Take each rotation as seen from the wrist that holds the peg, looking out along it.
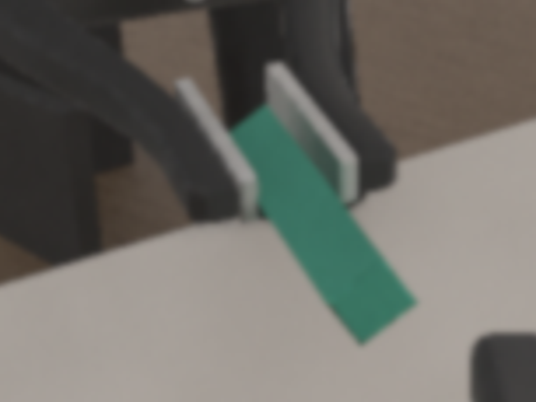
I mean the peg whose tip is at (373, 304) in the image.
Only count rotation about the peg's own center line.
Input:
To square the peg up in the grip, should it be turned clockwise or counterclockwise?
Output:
counterclockwise
